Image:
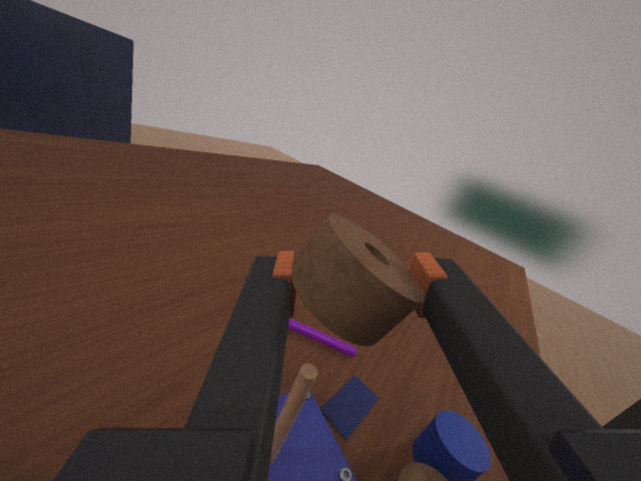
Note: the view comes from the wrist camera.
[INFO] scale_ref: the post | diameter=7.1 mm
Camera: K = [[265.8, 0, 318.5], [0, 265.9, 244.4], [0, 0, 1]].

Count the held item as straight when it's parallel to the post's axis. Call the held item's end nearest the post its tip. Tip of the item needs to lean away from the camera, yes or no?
Yes
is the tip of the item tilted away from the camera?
no
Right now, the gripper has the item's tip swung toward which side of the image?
Left
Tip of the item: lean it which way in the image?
Right
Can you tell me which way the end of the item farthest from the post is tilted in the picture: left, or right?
Right
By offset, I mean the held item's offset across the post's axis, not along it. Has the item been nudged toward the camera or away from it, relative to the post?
Away from it
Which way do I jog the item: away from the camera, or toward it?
toward
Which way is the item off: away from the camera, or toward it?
away
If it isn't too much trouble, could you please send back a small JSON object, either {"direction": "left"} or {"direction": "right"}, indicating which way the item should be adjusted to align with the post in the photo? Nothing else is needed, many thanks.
{"direction": "right"}
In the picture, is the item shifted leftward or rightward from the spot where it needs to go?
It's shifted leftward.
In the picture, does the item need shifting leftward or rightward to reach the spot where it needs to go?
It needs shifting rightward.
